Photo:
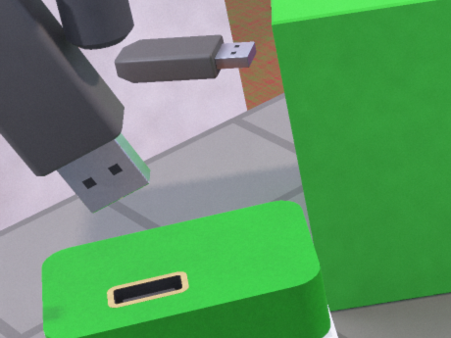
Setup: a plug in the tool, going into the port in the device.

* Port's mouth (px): [147, 289]
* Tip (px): [121, 192]
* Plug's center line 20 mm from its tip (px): [54, 109]
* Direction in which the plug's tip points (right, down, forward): [0.46, 0.72, 0.52]
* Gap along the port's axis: 23 mm
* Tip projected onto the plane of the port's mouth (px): [149, 298]
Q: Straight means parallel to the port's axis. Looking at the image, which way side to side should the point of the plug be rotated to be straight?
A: Left
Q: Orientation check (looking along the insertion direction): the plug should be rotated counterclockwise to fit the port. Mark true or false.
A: True
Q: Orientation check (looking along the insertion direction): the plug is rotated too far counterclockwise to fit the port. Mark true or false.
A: False
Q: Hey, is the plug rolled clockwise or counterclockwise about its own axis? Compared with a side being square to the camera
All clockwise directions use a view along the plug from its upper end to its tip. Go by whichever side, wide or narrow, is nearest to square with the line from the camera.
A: Clockwise
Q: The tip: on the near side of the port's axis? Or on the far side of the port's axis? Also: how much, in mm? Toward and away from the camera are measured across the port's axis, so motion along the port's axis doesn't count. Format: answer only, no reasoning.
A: 3 mm to the near side
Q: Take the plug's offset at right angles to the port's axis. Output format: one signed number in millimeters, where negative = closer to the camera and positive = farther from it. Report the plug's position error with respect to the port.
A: -3
